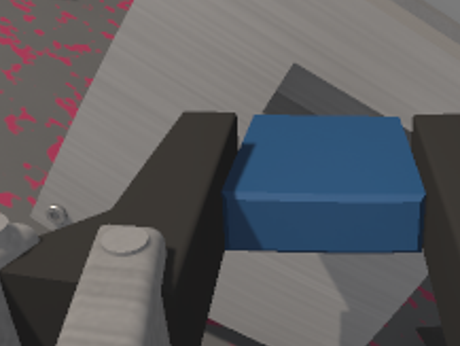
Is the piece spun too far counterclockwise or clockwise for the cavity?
Counterclockwise
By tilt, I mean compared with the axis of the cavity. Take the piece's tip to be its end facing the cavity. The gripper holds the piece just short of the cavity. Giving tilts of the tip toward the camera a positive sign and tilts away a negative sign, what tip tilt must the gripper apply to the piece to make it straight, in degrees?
+5°
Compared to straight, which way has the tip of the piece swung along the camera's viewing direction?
Away from the camera
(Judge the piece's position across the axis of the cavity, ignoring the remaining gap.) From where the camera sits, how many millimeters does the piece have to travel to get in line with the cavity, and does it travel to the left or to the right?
3.4 mm, to the right
